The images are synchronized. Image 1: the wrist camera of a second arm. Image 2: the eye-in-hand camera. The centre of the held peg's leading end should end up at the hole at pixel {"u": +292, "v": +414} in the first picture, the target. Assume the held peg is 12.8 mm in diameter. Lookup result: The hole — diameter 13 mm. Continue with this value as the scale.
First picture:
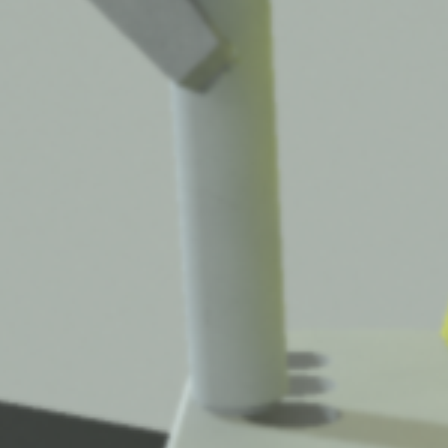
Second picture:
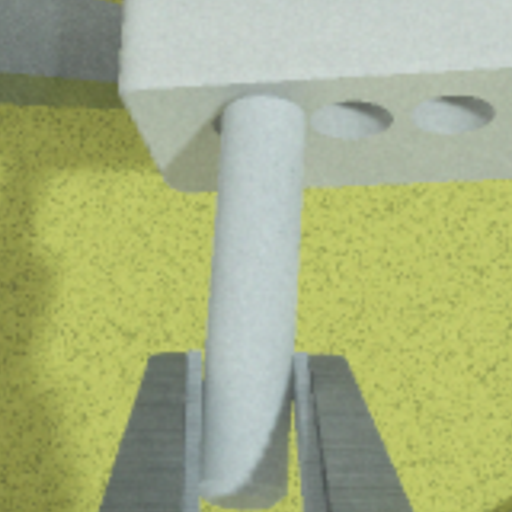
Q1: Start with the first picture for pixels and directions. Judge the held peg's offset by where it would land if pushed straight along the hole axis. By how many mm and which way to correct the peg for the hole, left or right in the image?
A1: 6.8 mm right
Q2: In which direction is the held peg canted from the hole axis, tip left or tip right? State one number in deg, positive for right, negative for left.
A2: 2
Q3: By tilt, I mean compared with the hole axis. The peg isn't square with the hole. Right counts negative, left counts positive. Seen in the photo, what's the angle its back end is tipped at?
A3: 2°
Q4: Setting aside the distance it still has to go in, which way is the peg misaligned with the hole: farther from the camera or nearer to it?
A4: Farther
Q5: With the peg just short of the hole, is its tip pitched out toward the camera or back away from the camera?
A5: Back away from the camera
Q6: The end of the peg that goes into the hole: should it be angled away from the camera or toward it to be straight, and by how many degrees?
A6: Toward the camera, 2°
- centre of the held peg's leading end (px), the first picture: x=240, y=404
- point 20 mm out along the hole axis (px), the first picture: x=291, y=260
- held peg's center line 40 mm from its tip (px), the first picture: x=223, y=93
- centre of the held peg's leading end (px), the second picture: x=265, y=108
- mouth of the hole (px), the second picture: x=252, y=125
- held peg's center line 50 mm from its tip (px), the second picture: x=245, y=421
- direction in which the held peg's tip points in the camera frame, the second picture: [0.07, -0.92, 0.39]
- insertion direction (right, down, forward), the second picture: [0.03, -0.93, 0.36]
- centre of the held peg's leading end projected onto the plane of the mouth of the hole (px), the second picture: x=265, y=105
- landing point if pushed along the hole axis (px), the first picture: x=240, y=408
